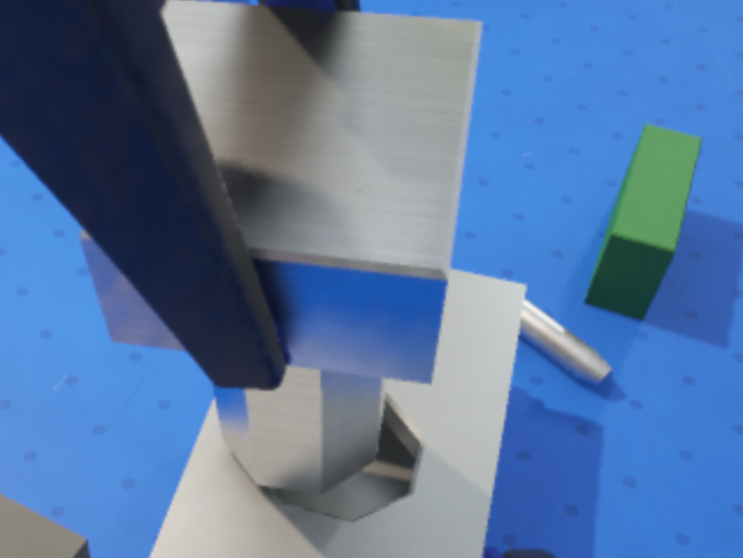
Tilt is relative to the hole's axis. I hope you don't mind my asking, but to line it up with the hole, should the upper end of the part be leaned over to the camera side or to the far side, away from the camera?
Far side
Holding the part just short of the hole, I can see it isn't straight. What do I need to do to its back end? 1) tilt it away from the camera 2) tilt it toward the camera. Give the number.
1
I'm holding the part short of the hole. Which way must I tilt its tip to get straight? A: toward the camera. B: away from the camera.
A
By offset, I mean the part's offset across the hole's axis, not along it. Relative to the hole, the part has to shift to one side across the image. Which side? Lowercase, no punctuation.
right
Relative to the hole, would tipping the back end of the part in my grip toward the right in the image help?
Yes
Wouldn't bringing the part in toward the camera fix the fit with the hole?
Yes
